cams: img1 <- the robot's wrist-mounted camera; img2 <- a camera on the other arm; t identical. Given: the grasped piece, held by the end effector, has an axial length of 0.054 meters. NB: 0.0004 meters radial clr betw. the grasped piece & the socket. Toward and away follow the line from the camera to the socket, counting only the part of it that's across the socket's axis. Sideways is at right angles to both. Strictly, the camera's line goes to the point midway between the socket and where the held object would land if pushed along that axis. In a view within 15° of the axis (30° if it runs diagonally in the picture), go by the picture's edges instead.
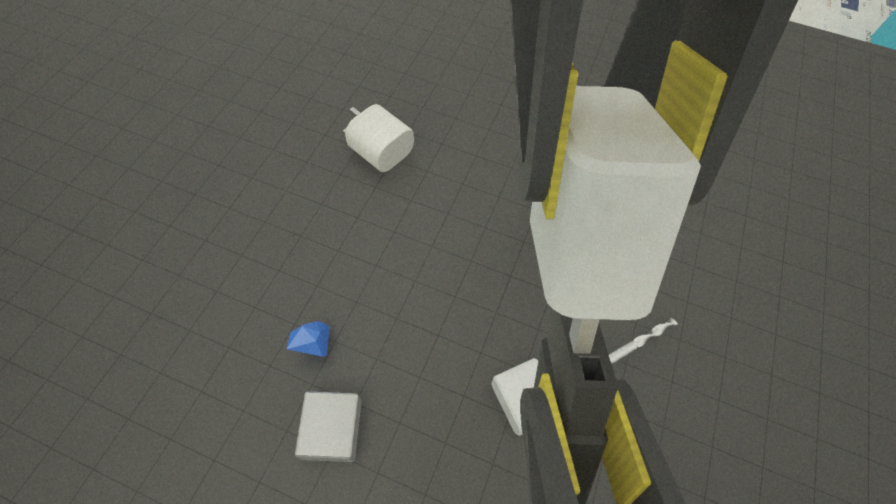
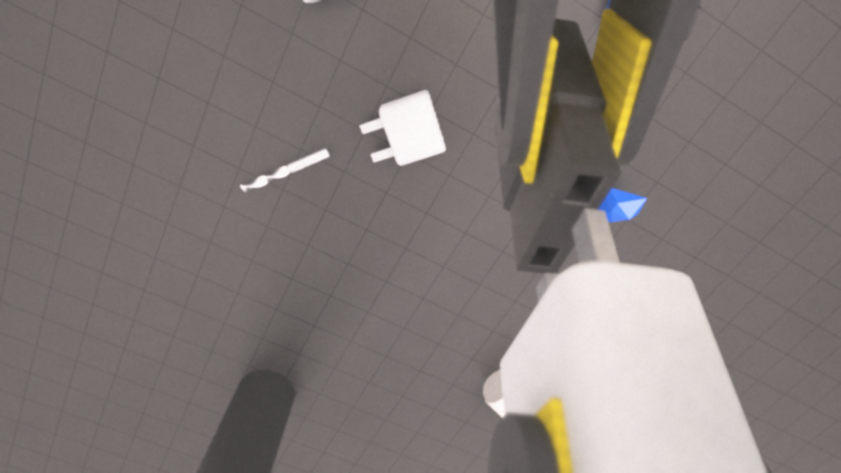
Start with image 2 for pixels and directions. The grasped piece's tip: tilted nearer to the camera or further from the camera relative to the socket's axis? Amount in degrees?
0°
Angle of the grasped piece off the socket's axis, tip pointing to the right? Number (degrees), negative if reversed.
0
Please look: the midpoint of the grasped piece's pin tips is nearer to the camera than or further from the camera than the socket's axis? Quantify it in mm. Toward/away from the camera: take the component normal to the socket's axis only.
further, 5.9 mm
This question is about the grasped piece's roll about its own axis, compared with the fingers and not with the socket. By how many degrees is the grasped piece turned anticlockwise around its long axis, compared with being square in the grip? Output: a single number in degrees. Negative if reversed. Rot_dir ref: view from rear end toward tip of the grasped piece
0
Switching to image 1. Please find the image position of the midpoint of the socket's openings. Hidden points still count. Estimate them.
[583, 334]
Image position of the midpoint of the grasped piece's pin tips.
[571, 314]
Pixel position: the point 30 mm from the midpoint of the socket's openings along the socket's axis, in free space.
[607, 238]
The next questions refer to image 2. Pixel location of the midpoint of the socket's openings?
[562, 227]
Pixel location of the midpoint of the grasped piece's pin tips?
[566, 251]
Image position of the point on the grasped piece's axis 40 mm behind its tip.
[605, 449]
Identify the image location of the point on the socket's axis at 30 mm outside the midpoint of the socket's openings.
[590, 364]
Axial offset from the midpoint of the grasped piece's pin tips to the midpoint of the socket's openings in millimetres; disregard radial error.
2.1 mm
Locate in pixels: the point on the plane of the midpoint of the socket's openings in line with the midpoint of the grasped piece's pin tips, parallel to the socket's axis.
[564, 244]
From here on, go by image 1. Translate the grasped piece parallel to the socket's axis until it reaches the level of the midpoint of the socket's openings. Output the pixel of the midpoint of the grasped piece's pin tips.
[570, 320]
